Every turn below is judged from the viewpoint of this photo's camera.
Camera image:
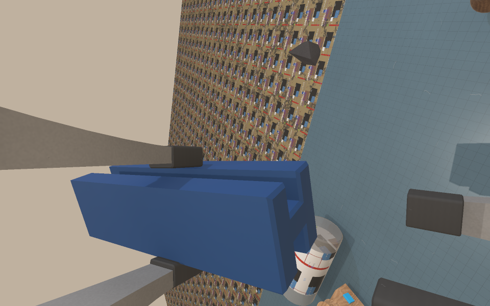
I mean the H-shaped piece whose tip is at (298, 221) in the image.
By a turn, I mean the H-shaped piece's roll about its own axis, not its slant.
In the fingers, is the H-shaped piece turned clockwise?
No
